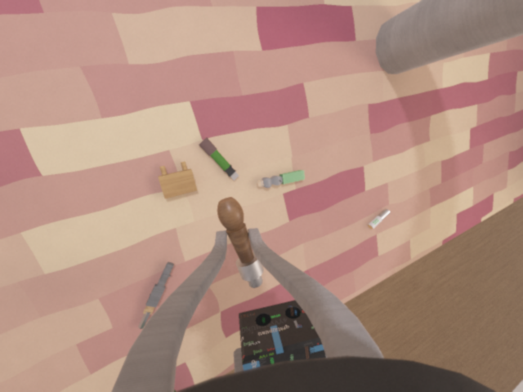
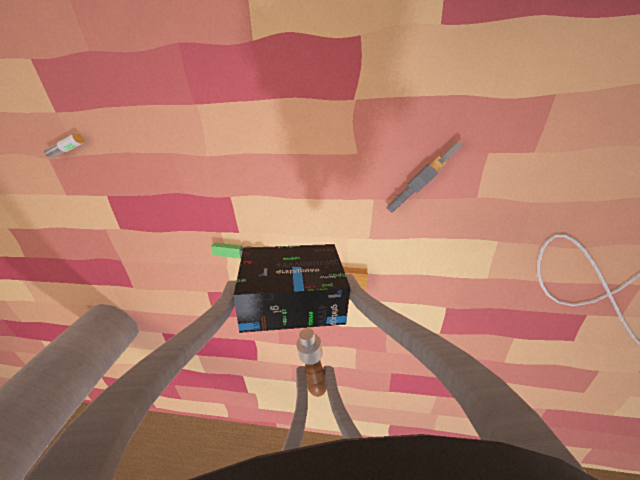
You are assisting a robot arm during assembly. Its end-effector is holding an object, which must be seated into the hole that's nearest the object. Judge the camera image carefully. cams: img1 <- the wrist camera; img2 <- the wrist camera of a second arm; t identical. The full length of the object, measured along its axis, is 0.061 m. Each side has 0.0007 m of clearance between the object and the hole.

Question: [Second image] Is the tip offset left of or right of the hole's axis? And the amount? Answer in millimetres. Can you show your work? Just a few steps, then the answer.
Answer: Tip at (306, 333), hole at (306, 294)
Gap along the axis ≈ 30.6 mm
Pushed straight in, it lands at (307, 295)
Its miss has a component of 1.1 px right
Scale that way ≈ 1.78 px/mm
Offset = 1.1 / 1.78 = 0.6 mm
Answer: 0.6 mm right

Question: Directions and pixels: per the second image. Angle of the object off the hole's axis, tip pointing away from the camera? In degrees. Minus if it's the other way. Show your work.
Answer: Tip at (306, 333)
50 mm back along its center line: (316, 381)
If it were straight, that would be at (305, 383)
The difference has a component of 1.4 px away from the camera
At about 1.36 px/mm, that's 1.4 / 1.36 = 1.0 mm
Its back end leans asin(1.0 / 50) = 1° that way, so its tip points toward the camera
Answer: -1
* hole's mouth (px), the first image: (263, 319)
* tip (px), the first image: (256, 283)
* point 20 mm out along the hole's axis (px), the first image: (259, 295)
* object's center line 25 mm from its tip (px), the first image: (244, 250)
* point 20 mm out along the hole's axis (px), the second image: (305, 320)
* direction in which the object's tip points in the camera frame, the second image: [-0.13, -0.86, -0.50]
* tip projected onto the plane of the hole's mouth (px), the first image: (262, 320)

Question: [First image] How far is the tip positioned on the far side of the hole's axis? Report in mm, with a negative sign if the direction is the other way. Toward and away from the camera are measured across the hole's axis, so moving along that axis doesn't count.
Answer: -0.9
